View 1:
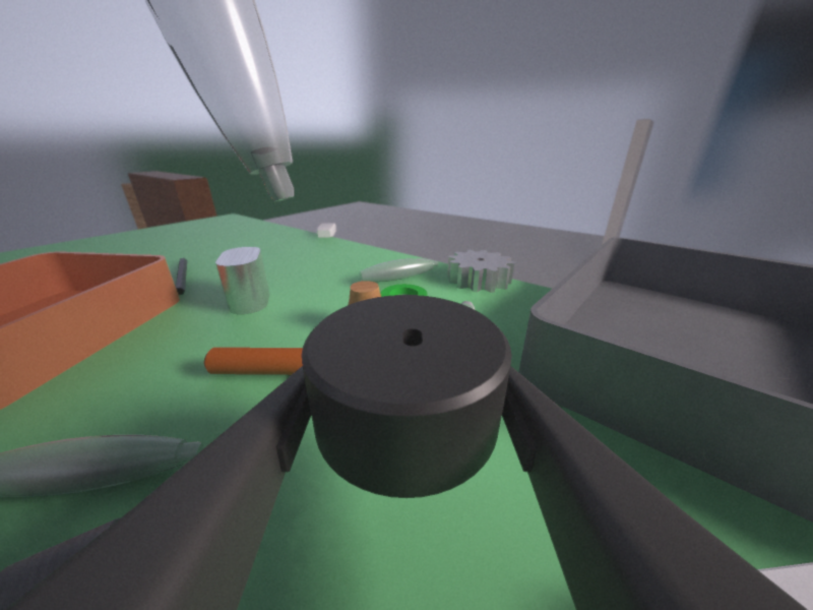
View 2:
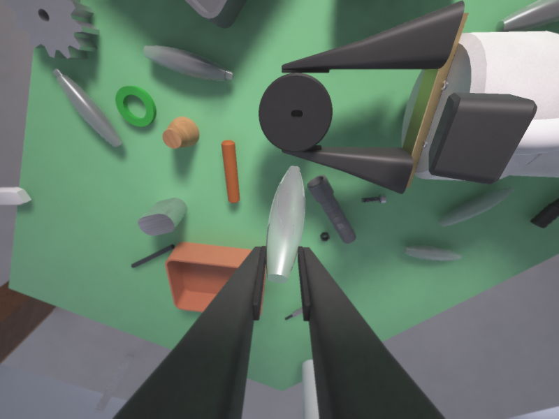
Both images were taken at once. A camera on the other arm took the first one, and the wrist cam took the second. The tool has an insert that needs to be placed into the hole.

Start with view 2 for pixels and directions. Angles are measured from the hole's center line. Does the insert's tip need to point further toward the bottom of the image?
Yes
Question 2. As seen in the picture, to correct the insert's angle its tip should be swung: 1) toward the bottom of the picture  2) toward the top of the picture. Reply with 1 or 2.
1
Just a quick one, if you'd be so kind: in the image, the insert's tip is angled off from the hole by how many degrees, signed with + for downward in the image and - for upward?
-16°
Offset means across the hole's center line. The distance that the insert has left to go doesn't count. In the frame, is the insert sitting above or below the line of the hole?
Below
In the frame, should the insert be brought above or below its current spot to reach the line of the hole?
Above
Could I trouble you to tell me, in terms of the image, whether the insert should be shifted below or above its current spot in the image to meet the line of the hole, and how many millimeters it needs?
Above, 24.4 mm
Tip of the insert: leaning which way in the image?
Right
